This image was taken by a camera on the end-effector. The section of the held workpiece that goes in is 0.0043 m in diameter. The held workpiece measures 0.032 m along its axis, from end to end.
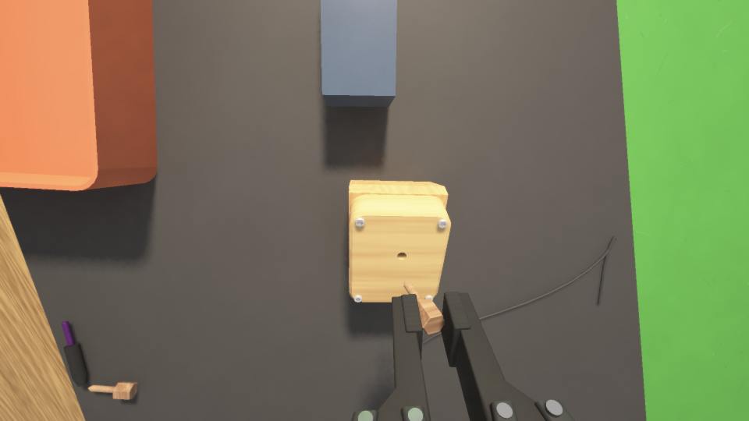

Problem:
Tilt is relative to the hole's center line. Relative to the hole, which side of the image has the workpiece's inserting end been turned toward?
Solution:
Left
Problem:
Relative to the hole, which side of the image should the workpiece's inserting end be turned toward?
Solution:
Right
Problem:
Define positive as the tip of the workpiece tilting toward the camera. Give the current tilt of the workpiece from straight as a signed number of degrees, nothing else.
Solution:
-2.3
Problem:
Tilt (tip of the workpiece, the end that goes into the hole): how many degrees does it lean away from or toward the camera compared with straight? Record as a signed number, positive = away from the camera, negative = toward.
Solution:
2.3°
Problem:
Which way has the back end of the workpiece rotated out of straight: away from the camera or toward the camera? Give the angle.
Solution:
Toward the camera, 2.3°
